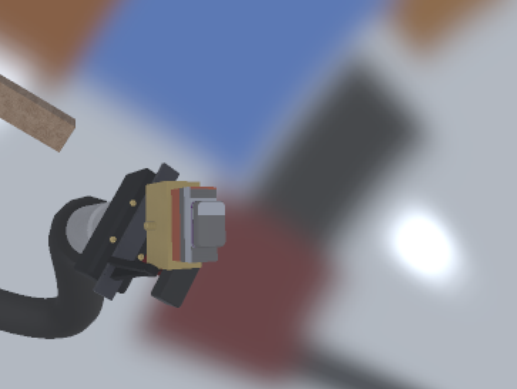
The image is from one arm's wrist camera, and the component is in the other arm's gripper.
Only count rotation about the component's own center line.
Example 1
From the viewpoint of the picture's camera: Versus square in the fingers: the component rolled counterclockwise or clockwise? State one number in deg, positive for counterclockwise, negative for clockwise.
31
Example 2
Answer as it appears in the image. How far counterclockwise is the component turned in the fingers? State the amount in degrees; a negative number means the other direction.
31
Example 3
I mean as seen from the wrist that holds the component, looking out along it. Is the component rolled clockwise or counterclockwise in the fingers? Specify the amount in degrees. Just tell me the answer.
31° clockwise
